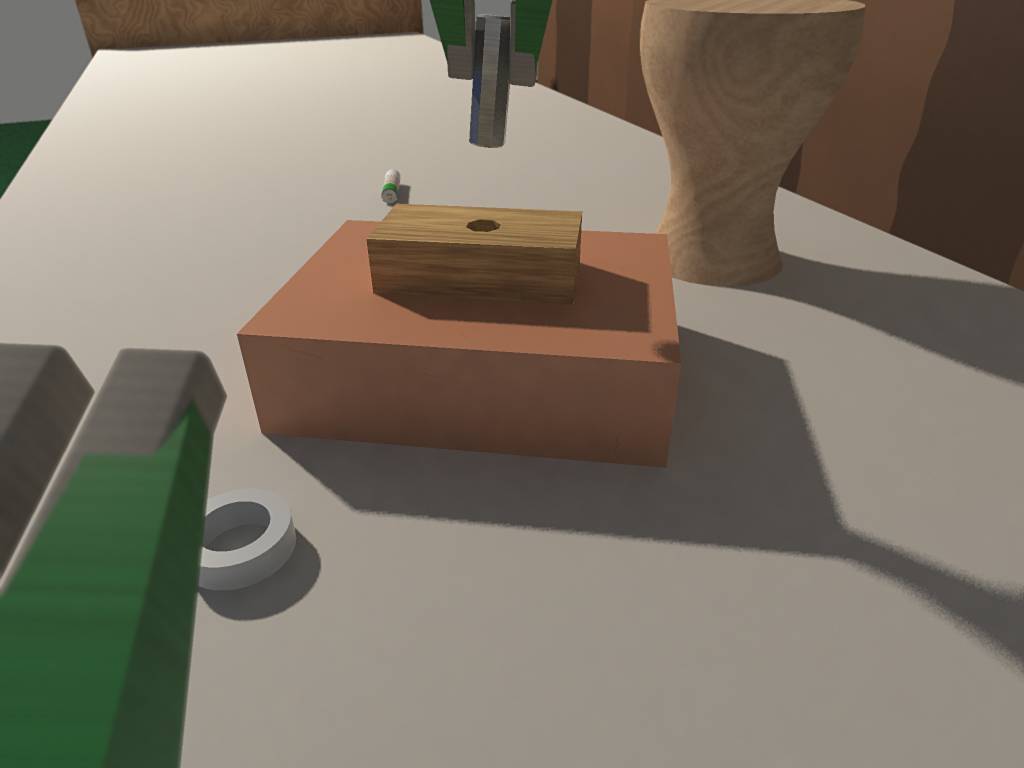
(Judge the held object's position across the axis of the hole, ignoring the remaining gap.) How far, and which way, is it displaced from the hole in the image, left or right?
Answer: 2 mm right
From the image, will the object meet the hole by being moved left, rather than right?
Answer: Yes
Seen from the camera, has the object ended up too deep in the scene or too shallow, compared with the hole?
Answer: Too shallow
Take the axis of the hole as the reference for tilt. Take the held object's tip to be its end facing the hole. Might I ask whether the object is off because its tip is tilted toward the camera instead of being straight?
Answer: Yes
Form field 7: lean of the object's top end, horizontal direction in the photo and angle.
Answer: Right, 6°
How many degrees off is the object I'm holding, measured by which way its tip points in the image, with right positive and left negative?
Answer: -6°
